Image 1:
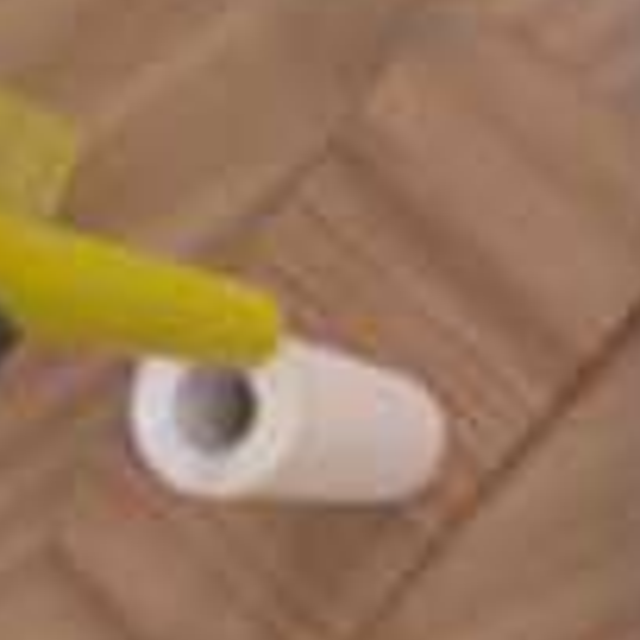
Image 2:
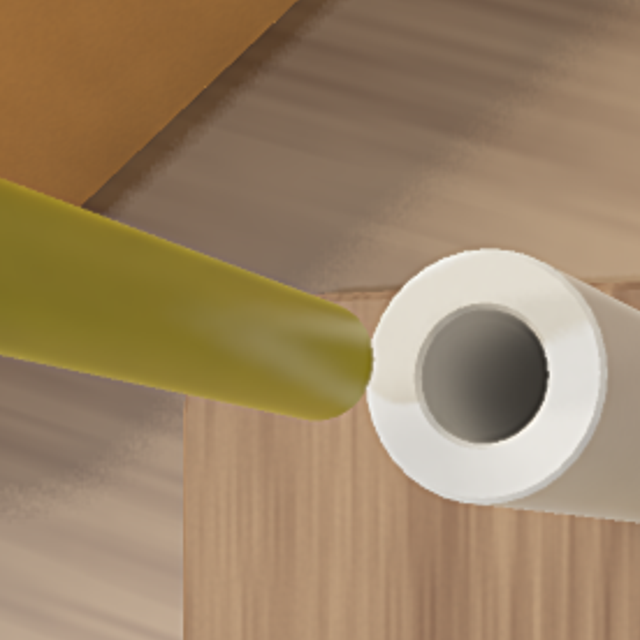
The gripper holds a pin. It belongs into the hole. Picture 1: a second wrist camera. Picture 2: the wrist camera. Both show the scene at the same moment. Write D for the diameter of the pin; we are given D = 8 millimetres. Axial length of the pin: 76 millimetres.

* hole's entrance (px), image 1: [211, 406]
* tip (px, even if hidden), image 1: [248, 329]
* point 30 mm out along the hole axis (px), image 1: [56, 378]
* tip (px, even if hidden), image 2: [321, 362]
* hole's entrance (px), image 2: [482, 376]
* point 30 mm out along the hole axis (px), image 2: [297, 320]
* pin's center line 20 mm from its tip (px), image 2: [191, 324]
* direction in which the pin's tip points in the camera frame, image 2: [0.22, 0.00, 0.98]
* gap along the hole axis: 6 mm
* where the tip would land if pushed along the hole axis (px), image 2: [358, 371]
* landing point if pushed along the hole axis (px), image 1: [273, 337]

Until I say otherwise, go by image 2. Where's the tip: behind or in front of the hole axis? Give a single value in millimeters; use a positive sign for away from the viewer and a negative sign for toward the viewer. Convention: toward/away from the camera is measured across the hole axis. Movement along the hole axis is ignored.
9

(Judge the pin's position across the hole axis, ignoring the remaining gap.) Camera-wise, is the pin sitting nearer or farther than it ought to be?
farther

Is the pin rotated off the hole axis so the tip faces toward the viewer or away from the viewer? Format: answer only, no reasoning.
away
